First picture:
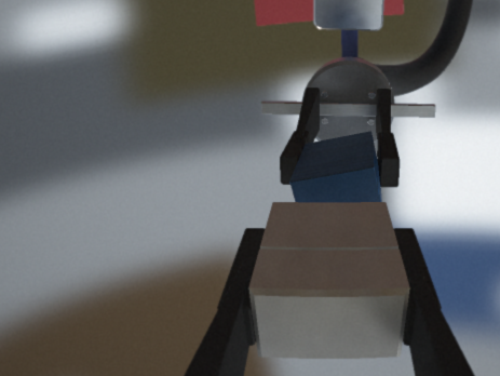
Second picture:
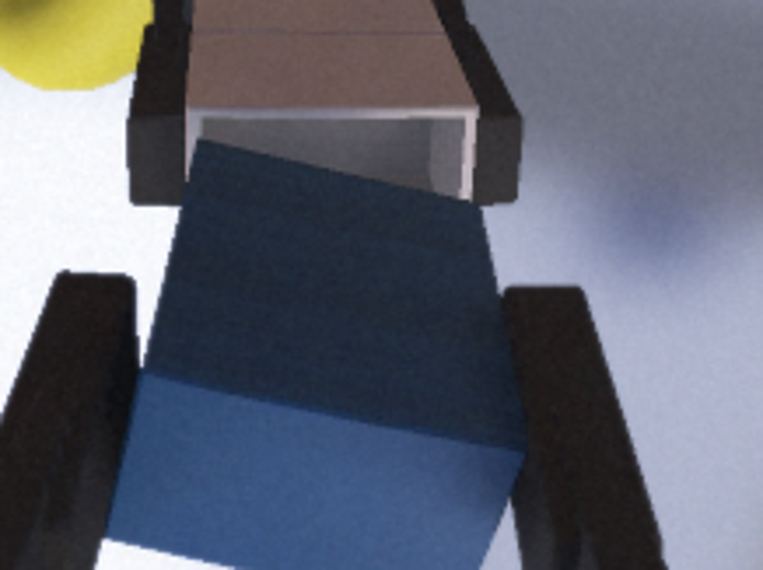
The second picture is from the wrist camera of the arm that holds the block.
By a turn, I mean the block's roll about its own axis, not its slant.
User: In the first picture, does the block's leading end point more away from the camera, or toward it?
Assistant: Toward
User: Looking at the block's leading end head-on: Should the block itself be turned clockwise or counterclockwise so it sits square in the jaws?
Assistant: Clockwise
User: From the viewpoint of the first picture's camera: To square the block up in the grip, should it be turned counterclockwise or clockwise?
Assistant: Clockwise
